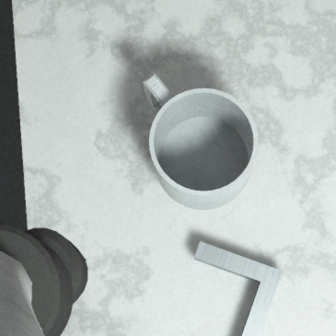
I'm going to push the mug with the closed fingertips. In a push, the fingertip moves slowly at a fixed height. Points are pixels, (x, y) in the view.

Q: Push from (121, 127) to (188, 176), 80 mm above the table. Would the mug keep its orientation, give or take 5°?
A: No
